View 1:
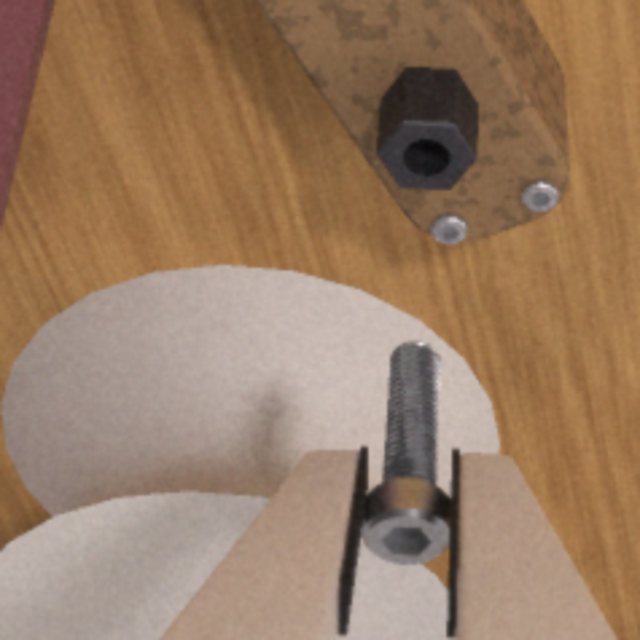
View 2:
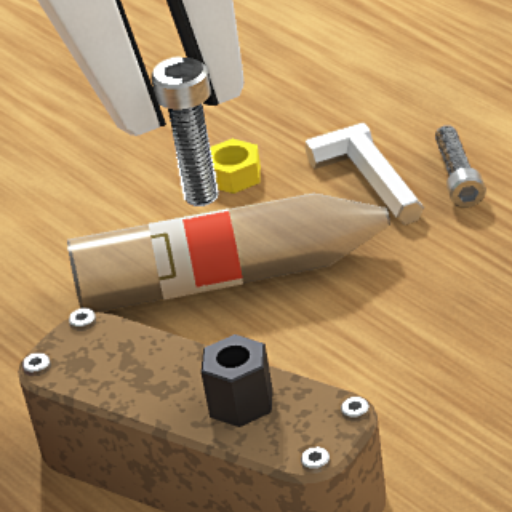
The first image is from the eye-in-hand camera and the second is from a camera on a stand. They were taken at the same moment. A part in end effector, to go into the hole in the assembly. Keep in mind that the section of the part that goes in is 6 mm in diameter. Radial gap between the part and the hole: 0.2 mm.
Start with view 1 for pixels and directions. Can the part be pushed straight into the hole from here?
Not yet. Move the part 0.8 mm away from the camera. Then slide it straight in.
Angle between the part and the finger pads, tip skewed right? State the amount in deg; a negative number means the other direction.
0
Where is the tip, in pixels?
(415, 357)
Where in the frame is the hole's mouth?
(426, 157)
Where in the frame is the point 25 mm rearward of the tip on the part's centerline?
(406, 529)
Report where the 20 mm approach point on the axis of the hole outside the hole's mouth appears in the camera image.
(421, 259)
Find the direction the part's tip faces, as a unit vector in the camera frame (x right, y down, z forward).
[0.01, -0.65, 0.76]
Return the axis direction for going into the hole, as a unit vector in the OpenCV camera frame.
[0.01, -0.65, 0.76]
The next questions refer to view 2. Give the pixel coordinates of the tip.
(201, 197)
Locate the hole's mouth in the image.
(233, 356)
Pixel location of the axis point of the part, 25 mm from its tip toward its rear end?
(179, 78)
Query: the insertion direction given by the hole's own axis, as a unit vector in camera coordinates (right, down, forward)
[0.00, 0.78, 0.63]
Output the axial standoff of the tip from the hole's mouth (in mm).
37.7 mm
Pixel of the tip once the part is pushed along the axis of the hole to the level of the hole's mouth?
(230, 354)
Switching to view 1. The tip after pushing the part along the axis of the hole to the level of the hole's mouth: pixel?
(426, 153)
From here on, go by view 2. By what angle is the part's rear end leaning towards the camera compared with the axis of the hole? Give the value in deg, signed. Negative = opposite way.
0
